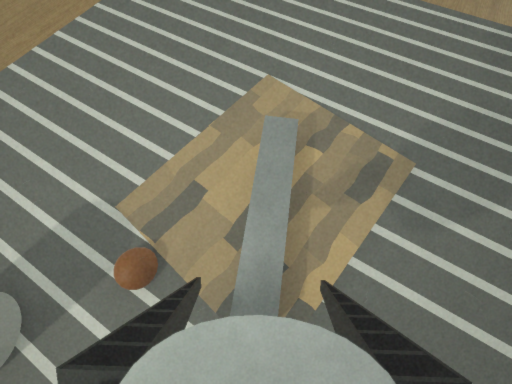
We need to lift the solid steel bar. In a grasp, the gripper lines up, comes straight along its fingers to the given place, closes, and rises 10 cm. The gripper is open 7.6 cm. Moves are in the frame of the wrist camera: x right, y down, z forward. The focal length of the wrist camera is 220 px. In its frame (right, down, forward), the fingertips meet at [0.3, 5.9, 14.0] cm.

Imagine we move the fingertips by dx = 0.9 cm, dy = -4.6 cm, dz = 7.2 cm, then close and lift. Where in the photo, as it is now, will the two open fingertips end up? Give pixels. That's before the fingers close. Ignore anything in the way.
[229, 204] and [308, 205]

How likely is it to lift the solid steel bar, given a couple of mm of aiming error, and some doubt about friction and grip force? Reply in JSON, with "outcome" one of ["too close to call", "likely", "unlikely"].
{"outcome": "too close to call"}

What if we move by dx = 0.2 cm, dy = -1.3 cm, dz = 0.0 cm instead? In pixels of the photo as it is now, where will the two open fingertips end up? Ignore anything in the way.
[204, 261] and [323, 264]

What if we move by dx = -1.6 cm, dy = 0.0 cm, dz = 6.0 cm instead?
[199, 255] and [282, 257]

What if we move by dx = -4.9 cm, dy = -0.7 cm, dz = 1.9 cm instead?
[140, 261] and [244, 263]
